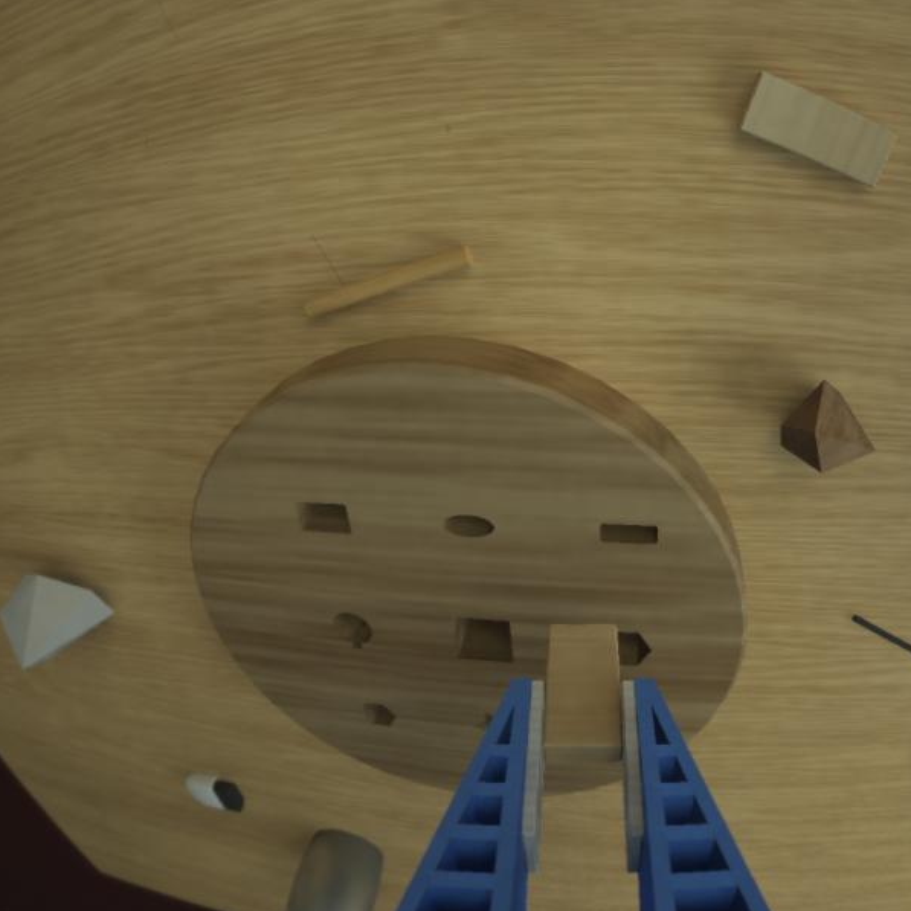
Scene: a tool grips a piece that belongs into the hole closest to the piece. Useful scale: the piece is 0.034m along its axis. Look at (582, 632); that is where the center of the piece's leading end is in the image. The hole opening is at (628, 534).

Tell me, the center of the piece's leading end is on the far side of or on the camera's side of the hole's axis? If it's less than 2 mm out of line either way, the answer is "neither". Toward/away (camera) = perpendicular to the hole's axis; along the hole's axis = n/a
neither
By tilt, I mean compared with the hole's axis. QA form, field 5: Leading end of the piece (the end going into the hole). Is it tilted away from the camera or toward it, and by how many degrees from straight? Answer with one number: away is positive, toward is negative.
2°
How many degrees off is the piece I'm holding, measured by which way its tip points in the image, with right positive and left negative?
-5°
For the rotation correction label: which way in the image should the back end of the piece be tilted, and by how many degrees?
Left, 5°
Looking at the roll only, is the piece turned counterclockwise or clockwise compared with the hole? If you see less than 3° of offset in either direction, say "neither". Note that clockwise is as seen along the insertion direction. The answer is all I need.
neither
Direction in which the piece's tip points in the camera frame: [0.00, -0.51, 0.86]
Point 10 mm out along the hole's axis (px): (627, 558)
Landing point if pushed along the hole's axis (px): (596, 529)
